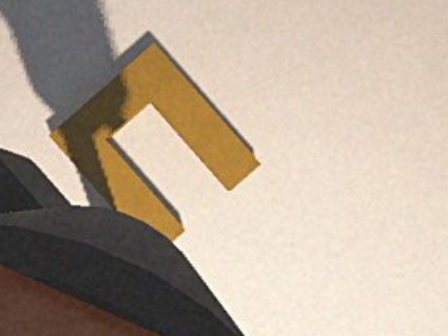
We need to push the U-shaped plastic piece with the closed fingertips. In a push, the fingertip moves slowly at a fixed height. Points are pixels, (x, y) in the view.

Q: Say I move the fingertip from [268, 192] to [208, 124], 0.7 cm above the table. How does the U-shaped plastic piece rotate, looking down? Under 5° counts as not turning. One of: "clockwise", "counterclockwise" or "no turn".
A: counterclockwise
